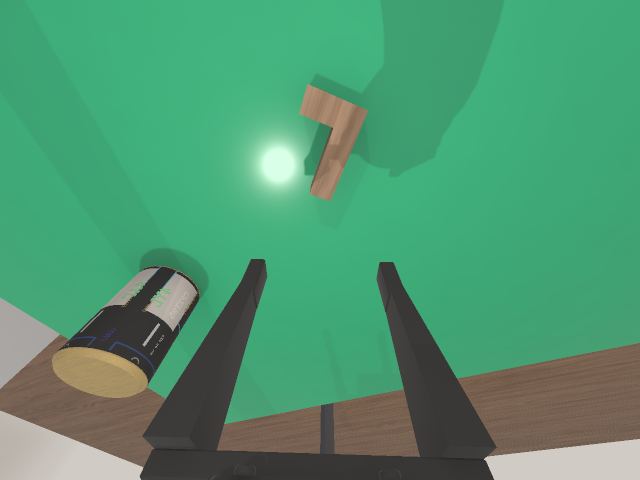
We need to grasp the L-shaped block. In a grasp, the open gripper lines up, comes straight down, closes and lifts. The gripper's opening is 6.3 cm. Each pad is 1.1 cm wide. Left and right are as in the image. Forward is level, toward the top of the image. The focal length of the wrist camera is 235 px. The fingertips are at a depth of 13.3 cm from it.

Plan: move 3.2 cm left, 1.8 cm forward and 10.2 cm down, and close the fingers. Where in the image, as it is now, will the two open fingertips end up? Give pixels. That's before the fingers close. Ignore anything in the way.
(253, 179) and (323, 180)

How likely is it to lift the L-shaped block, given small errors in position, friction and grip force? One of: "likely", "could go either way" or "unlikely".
unlikely
